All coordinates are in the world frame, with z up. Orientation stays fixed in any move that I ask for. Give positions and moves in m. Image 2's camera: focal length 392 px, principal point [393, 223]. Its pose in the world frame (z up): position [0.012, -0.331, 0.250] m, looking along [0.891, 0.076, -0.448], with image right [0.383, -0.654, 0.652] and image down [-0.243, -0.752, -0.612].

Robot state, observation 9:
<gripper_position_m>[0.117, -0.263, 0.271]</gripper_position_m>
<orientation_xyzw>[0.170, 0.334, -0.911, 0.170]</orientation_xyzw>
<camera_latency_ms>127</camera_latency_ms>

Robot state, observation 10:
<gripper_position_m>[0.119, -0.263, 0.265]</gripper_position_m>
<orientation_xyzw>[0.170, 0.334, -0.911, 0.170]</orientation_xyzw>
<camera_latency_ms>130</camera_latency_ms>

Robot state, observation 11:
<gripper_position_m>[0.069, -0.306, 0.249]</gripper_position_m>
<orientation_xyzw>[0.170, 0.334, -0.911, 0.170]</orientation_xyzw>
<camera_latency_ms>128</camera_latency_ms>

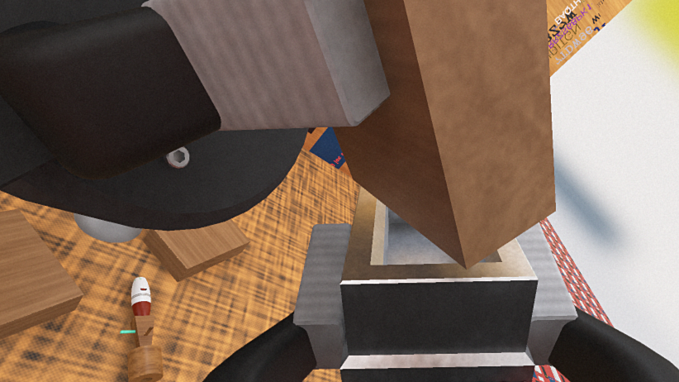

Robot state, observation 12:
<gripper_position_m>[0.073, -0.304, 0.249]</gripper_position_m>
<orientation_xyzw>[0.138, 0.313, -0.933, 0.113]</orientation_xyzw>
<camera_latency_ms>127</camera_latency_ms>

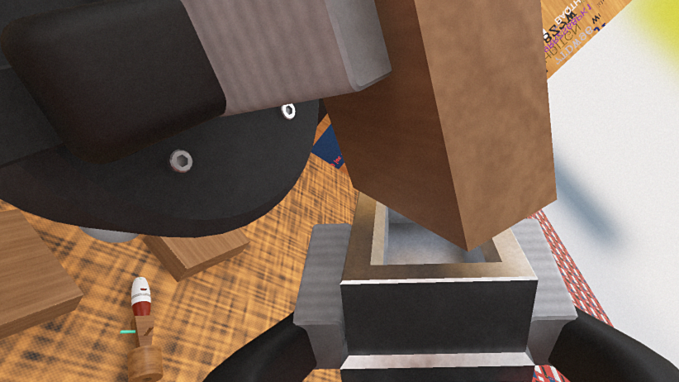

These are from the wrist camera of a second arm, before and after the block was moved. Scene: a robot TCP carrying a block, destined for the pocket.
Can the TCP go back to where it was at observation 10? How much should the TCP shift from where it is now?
[0.046, 0.041, 0.016]
